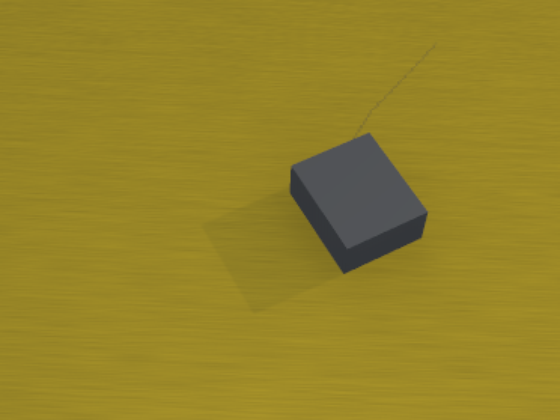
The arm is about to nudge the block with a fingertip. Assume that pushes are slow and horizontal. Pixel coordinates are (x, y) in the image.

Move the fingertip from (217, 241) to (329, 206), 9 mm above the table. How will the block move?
It slides along with almost no turn.
